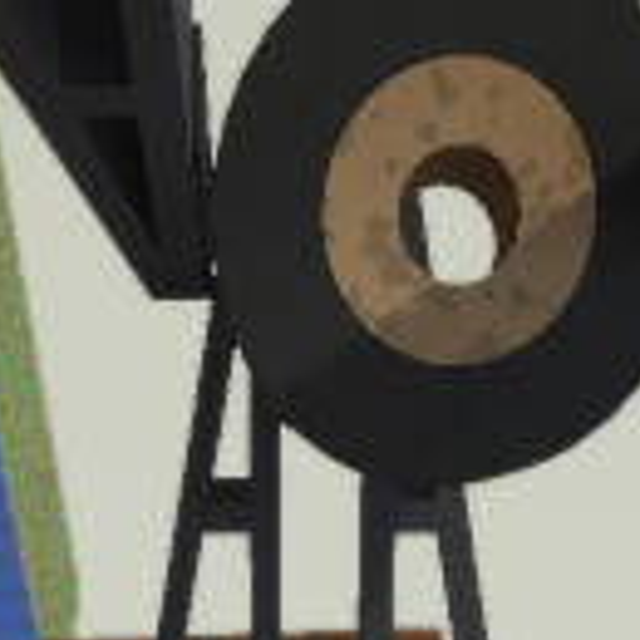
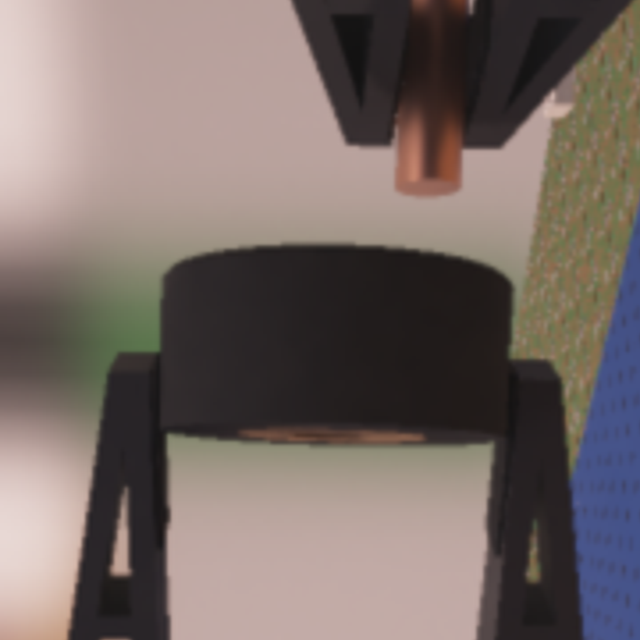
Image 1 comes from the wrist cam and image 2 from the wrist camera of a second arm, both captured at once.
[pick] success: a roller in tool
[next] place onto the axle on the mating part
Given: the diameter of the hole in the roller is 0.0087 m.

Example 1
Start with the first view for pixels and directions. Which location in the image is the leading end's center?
(439, 248)
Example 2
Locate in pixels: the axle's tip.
(325, 254)
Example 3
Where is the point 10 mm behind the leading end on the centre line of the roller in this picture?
(452, 226)
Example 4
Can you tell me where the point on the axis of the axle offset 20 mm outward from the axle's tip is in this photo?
(331, 211)
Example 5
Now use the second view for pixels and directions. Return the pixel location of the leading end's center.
(337, 280)
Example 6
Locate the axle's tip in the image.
(427, 188)
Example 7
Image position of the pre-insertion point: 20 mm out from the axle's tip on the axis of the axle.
(419, 400)
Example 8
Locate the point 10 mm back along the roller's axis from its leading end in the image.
(333, 385)
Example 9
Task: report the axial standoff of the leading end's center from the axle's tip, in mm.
8.8 mm
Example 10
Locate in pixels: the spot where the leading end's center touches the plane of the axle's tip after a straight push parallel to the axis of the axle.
(339, 184)
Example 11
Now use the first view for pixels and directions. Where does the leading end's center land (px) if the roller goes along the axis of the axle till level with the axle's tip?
(430, 265)
